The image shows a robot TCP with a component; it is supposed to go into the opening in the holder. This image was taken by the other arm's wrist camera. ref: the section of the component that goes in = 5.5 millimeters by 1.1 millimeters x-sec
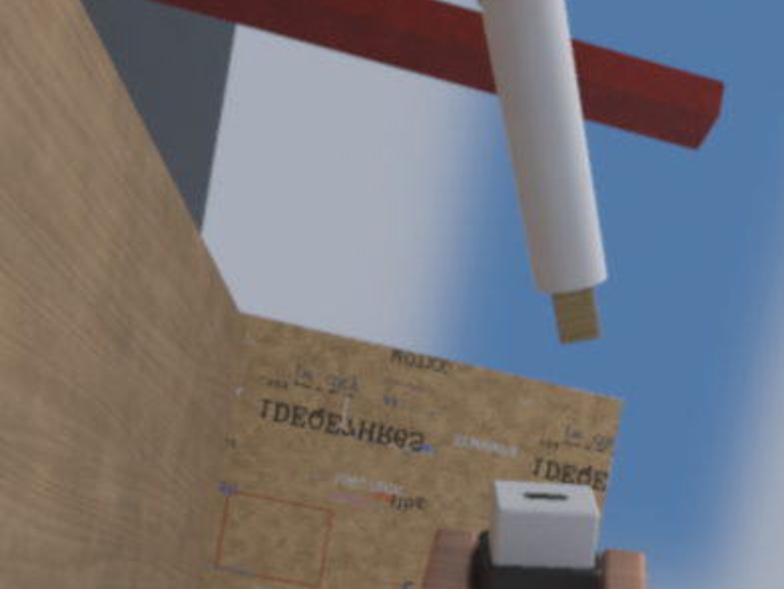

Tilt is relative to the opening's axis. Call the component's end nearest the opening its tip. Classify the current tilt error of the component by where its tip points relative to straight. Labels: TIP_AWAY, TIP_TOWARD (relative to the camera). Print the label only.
TIP_AWAY
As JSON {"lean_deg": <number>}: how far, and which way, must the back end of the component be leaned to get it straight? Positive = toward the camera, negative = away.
{"lean_deg": -3}
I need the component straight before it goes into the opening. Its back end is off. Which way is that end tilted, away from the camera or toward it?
Toward the camera.
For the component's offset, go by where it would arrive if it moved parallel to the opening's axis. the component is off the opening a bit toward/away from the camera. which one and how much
away, 2 mm
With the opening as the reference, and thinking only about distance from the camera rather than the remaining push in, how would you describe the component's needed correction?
Closer to the camera
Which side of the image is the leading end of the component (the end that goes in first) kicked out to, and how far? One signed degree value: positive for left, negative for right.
-16°
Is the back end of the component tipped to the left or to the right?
left
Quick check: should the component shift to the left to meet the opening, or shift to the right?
It should shift to the left.
